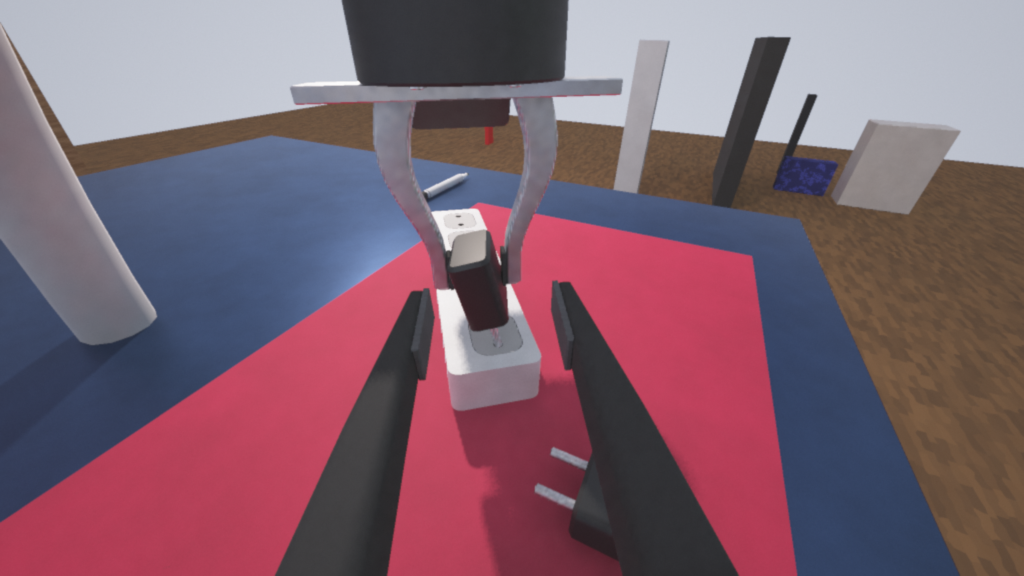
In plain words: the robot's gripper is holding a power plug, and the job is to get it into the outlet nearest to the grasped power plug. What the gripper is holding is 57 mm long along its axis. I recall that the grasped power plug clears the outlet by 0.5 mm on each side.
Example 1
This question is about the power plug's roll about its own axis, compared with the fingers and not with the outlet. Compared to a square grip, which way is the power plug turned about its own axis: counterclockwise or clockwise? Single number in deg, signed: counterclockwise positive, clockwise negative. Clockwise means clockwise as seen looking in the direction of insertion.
-6
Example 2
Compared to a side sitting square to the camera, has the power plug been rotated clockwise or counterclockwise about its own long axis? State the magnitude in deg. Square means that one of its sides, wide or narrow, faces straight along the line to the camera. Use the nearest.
11° clockwise
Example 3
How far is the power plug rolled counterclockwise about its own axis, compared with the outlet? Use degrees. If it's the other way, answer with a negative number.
-11
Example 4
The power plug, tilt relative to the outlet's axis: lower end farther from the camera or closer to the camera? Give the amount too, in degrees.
0°
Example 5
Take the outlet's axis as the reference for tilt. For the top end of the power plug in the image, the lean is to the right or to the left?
left
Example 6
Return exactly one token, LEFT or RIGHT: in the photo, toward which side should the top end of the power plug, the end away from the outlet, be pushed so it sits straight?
RIGHT
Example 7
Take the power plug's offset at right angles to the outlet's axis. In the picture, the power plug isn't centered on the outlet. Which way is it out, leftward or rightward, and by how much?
Rightward, 2.2 mm
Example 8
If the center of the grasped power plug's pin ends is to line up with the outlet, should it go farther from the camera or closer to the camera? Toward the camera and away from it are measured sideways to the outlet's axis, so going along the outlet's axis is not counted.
farther
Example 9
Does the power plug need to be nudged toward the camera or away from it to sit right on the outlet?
Away from it
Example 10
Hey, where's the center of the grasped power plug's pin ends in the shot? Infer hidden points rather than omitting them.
(498, 333)
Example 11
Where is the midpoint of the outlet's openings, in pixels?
(494, 333)
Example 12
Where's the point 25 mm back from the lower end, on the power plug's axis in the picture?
(486, 298)
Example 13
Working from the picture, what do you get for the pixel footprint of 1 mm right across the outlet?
1.7
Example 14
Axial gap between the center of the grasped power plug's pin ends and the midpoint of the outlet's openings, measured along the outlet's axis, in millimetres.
2.2 mm
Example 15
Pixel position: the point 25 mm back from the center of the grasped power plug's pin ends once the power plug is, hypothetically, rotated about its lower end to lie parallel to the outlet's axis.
(498, 297)
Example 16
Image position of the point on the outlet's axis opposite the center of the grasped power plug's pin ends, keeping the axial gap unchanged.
(494, 330)
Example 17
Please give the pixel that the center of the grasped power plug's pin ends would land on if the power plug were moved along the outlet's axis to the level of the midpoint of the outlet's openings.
(498, 336)
